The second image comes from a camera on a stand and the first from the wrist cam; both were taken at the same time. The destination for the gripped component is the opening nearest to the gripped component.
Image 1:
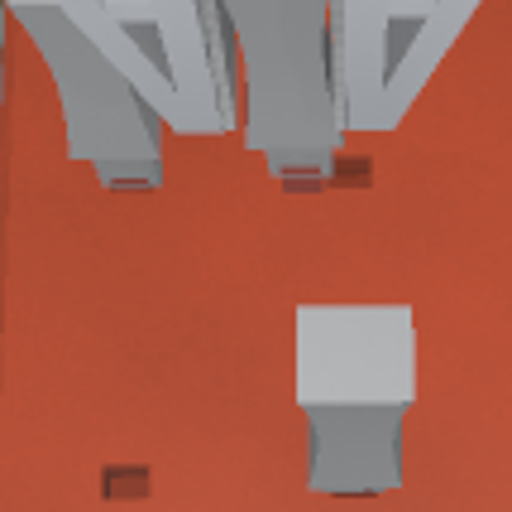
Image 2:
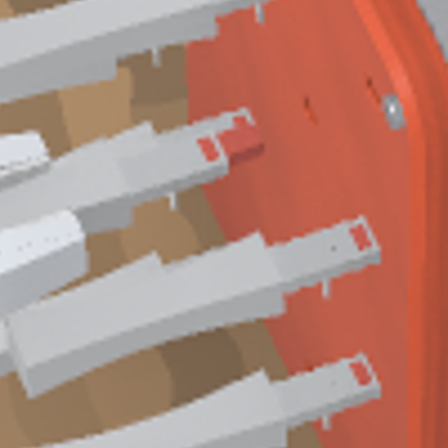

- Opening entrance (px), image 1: (349, 171)
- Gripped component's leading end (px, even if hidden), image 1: (303, 181)
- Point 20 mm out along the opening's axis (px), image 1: (349, 98)
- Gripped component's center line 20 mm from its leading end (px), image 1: (294, 108)
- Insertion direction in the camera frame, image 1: [-0.02, 0.29, 0.96]
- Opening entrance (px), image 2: (309, 111)
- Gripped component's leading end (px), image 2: (259, 138)
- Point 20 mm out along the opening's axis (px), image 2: (169, 156)
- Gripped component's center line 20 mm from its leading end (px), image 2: (117, 185)
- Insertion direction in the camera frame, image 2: [0.91, -0.28, 0.30]
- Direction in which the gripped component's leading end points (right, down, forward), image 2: [0.90, -0.29, 0.32]
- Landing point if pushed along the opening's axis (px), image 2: (322, 118)
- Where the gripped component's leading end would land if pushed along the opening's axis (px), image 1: (305, 210)

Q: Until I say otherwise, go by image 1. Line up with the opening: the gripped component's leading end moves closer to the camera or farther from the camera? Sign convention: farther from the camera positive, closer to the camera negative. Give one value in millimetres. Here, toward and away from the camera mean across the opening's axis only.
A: 4.1

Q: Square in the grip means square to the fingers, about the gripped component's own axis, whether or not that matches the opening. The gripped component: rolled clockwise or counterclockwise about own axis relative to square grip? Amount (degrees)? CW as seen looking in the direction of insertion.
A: Can't tell exactly from this view: somewhere between 13 deg clockwise and 19 deg counterclockwise. I'd look again from closer, or from another side.

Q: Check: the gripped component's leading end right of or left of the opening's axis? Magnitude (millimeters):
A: 4.7 mm left

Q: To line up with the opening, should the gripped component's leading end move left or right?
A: Right

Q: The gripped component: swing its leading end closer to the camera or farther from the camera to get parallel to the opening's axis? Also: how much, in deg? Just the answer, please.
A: 1 deg closer

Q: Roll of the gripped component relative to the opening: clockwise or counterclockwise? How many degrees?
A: Can't tell exactly from this view: probably between 18 deg clockwise and 14 deg counterclockwise. I'd look again from closer, or from another side.
